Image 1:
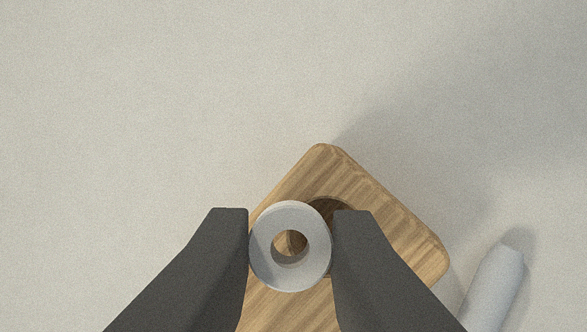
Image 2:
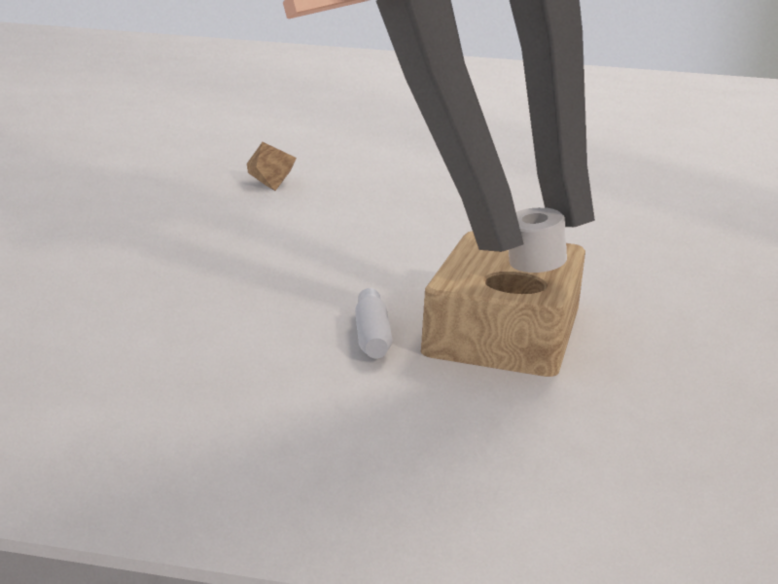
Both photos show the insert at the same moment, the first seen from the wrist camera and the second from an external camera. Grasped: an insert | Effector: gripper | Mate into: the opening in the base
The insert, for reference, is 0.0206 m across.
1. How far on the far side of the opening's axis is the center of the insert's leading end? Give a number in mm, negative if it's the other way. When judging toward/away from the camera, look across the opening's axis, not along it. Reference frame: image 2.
4.7
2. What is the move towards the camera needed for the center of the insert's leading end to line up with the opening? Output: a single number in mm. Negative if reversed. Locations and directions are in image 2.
4.7
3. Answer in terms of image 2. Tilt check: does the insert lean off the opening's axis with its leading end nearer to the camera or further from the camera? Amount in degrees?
7° further
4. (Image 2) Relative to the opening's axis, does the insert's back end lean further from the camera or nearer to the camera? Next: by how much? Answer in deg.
7° nearer
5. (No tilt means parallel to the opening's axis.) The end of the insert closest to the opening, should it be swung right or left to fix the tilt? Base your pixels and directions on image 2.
It should be swung left.
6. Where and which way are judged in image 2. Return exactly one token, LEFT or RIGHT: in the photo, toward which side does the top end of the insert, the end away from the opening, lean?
LEFT
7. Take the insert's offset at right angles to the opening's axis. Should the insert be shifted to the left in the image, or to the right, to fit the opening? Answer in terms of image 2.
It should be shifted to the left.
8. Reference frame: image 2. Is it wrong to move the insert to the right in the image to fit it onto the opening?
Yes
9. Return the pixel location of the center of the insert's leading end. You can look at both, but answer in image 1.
(290, 238)
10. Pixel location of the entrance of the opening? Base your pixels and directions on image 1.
(326, 236)
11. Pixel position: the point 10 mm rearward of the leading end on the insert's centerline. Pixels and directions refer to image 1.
(290, 244)
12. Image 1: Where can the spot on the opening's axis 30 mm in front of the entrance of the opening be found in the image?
(308, 257)
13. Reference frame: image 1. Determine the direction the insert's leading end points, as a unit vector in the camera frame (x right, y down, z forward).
[0.00, 0.00, 1.00]
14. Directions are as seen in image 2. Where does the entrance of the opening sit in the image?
(515, 282)
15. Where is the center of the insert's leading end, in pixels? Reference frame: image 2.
(538, 259)
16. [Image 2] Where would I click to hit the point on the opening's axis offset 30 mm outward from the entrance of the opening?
(523, 202)
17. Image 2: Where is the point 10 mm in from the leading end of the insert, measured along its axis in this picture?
(536, 234)
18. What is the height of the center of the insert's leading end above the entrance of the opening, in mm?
7.8
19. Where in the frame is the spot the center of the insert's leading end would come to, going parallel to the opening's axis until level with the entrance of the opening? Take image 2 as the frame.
(535, 280)
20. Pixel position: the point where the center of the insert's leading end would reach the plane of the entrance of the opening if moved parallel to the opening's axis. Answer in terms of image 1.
(296, 234)
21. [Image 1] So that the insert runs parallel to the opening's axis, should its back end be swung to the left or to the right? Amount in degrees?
12° left
